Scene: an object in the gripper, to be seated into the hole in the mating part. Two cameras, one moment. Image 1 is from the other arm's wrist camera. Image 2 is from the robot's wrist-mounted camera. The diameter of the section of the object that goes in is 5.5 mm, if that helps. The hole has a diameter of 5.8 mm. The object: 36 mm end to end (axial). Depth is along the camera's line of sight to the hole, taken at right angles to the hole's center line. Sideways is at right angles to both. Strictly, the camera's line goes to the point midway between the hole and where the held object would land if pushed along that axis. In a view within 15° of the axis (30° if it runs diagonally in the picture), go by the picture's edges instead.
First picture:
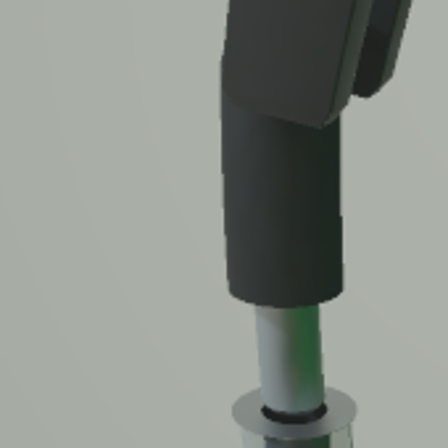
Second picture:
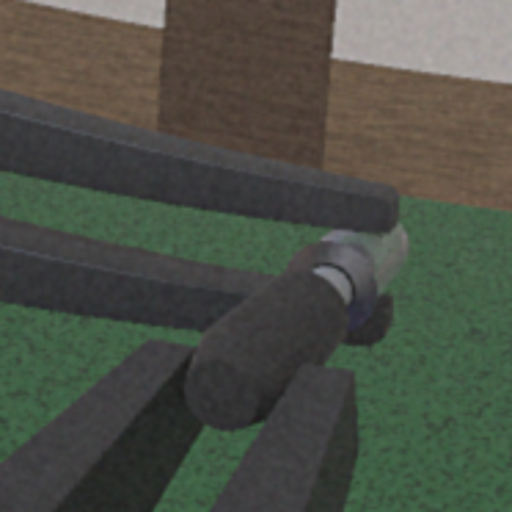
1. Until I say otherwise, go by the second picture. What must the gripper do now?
It's lined up and straight, so guide it straight in.
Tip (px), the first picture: (294, 406)
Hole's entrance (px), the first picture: (294, 409)
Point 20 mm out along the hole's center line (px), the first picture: (281, 185)
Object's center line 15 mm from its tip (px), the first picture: (283, 240)
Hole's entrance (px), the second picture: (330, 287)
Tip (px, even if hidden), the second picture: (329, 288)
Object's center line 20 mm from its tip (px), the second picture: (278, 339)
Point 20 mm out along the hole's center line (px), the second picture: (279, 338)
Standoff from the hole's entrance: 0.4 mm
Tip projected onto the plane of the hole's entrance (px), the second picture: (330, 287)
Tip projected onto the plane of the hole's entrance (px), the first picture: (294, 409)
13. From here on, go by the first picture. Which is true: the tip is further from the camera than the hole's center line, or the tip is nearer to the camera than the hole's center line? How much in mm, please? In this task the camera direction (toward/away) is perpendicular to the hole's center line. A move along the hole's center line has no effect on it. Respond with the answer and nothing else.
0.0 mm
